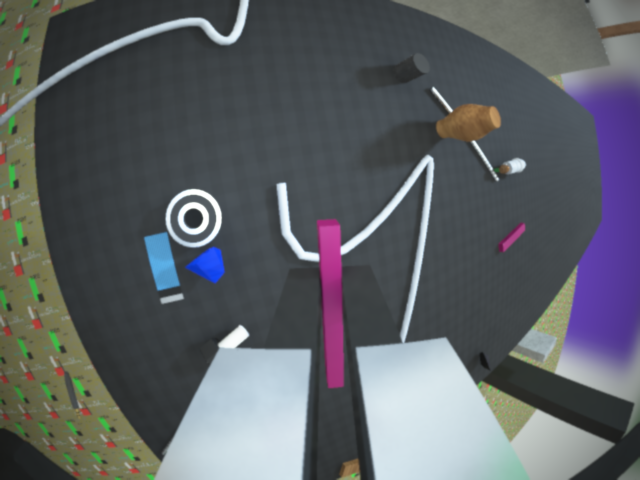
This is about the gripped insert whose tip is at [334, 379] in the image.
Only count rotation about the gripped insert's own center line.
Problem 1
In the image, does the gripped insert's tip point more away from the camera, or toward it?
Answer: away

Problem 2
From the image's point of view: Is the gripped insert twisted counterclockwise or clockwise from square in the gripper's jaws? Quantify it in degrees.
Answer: counterclockwise, 6 degrees
